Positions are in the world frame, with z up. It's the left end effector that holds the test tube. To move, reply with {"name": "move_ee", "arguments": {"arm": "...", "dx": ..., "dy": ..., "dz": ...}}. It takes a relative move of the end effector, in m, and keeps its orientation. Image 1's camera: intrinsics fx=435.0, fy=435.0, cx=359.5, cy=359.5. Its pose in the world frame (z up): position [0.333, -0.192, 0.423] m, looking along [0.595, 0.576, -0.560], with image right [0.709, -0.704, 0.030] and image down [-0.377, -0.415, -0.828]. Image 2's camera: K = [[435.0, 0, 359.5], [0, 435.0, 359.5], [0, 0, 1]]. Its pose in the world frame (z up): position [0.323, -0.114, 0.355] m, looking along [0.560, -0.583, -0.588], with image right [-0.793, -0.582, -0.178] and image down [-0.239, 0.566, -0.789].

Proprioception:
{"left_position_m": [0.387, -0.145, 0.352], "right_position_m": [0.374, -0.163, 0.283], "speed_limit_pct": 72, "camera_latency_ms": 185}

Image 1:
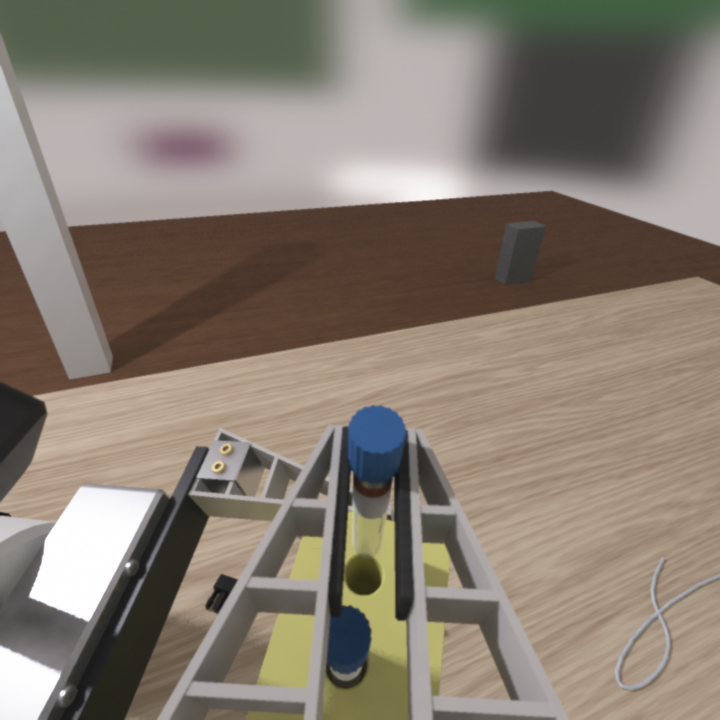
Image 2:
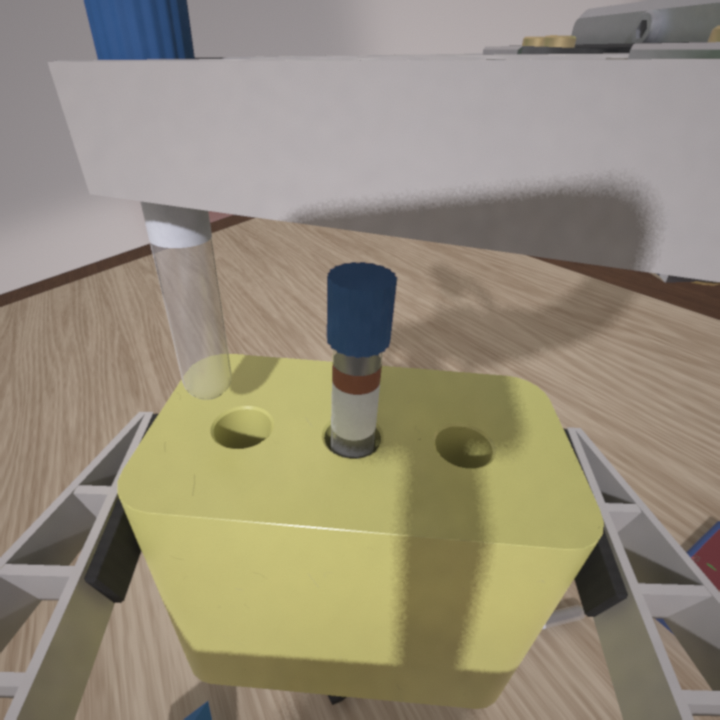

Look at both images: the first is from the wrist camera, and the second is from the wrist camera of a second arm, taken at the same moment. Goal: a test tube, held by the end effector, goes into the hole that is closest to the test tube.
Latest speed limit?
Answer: 72%

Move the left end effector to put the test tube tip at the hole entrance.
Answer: {"name": "move_ee", "arguments": {"arm": "left", "dx": -0.002, "dy": -0.002, "dz": -0.009}}
